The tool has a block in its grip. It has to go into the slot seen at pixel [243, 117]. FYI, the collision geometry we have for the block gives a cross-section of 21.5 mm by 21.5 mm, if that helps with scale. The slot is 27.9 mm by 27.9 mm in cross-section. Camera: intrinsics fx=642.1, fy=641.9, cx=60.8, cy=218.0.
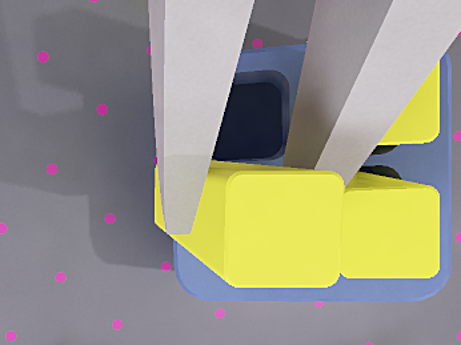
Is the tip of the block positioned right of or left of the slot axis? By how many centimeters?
1.64 cm left
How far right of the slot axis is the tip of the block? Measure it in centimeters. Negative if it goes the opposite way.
-1.64
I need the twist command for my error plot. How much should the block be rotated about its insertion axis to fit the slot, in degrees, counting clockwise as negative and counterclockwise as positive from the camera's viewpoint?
3°
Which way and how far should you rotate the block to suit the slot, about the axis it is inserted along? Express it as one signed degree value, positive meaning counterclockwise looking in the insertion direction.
+3°
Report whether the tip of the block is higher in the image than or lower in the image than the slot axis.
lower
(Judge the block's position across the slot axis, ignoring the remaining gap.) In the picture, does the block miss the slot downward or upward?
It misses downward in the picture.
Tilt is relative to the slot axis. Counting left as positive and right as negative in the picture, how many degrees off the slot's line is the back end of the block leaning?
-15°
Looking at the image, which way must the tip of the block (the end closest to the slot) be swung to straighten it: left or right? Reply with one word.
right
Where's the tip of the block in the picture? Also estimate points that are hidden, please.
[187, 194]
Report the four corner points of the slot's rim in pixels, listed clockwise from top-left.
[196, 76], [289, 67], [291, 159], [199, 163]
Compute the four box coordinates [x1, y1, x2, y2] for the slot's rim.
[196, 67, 291, 163]
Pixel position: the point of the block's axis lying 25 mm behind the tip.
[205, 200]
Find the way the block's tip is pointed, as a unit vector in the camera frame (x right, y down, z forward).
[0.00, -0.11, 0.99]
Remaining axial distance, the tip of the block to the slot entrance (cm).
Unclear from nearly end-on: about 0.00 to 2.20 cm. A side view would settle it.
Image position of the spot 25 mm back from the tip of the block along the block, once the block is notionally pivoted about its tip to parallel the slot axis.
[181, 200]
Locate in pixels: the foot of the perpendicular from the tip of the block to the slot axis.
[243, 116]
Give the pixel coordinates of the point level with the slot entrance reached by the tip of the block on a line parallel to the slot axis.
[188, 193]
